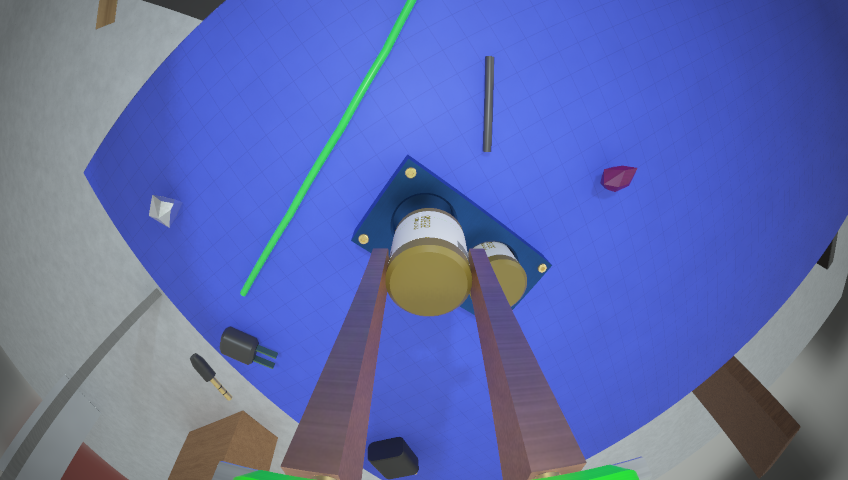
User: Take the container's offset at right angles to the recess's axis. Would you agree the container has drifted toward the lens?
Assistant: Yes

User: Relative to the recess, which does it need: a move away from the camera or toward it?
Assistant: away

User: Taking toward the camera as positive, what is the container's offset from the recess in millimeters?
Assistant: 2.8 mm

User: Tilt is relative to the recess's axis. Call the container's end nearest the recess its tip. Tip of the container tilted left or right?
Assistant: Right

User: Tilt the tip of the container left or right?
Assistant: Left

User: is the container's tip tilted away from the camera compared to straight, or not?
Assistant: no

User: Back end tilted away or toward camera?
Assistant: away

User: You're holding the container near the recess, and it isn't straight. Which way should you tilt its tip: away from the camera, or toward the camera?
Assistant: away
